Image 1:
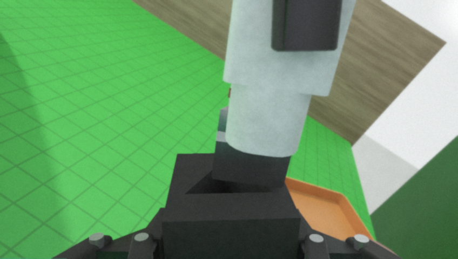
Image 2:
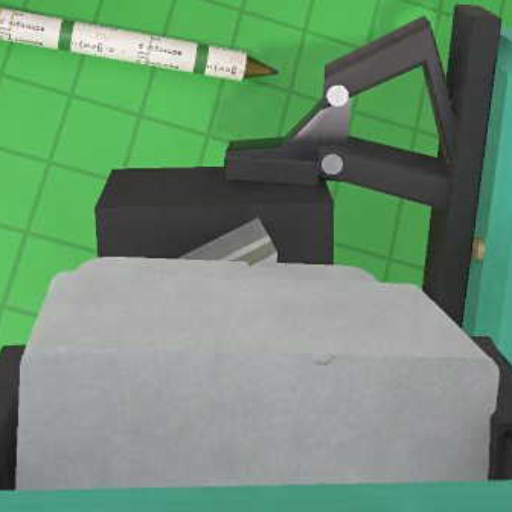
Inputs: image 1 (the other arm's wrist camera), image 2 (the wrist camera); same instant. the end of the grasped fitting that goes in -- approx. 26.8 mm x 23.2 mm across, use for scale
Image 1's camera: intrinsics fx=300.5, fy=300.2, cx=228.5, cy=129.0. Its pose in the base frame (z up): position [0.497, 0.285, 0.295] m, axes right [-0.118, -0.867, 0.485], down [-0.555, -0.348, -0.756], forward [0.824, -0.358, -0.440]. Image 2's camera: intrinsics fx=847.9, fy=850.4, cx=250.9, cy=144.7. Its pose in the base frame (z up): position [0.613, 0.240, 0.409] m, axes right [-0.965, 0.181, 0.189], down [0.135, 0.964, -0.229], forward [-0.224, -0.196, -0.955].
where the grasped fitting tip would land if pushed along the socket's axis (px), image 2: [216, 271]
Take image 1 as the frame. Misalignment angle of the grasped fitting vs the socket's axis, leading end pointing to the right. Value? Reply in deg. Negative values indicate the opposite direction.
-7
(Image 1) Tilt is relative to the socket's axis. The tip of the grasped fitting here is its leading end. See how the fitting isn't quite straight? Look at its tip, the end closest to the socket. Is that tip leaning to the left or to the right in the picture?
Left
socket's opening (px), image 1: [227, 179]
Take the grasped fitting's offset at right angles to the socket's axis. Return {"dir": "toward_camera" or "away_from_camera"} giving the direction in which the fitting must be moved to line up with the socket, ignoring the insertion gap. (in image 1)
{"dir": "toward_camera"}
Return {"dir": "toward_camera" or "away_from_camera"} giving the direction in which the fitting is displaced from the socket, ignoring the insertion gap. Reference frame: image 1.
{"dir": "away_from_camera"}
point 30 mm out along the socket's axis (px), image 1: [228, 106]
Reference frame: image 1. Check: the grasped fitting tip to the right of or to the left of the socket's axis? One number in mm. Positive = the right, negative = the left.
7.4
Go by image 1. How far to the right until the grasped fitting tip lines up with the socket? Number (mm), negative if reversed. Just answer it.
-7.4
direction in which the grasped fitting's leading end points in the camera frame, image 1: [-0.13, 0.89, 0.43]
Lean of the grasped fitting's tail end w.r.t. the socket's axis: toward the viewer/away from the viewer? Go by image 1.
toward
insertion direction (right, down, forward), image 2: [-0.03, -0.26, 0.97]
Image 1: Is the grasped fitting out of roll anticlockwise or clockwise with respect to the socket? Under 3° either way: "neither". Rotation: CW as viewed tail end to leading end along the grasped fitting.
clockwise
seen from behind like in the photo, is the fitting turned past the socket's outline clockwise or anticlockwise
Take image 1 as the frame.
clockwise
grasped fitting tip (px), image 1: [246, 172]
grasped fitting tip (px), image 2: [215, 277]
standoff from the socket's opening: 3.0 mm
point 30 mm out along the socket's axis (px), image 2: [216, 377]
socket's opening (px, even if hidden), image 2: [217, 304]
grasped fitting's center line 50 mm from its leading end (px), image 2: [240, 376]
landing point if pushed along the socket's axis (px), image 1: [246, 179]
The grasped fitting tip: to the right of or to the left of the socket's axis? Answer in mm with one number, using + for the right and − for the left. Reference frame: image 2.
-0.4
